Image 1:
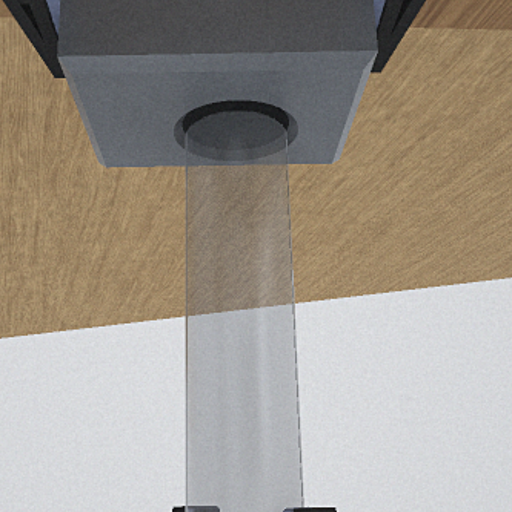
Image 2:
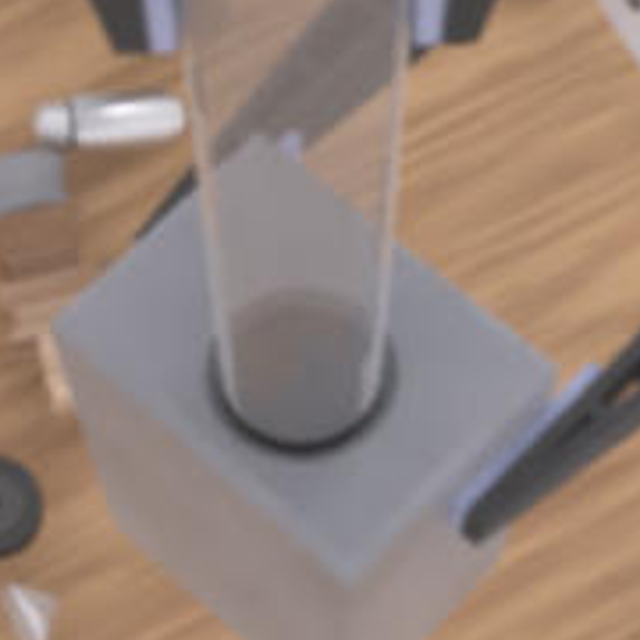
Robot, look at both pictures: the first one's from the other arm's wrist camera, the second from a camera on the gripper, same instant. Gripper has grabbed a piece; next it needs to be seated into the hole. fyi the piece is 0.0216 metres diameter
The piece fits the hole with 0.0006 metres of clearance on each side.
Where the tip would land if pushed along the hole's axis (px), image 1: (235, 133)
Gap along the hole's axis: 0.2 mm
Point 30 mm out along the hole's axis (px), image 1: (239, 267)
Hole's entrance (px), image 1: (235, 133)
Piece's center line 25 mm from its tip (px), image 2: (299, 281)
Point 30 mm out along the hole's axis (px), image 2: (299, 261)
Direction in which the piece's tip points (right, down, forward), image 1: [-0.01, -0.96, 0.28]
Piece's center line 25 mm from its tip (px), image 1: (238, 244)
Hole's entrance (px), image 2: (301, 373)
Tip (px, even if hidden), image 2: (301, 372)
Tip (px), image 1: (235, 133)
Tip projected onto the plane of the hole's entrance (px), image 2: (301, 373)
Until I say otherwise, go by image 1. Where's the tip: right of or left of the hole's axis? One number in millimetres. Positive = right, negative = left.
0.0
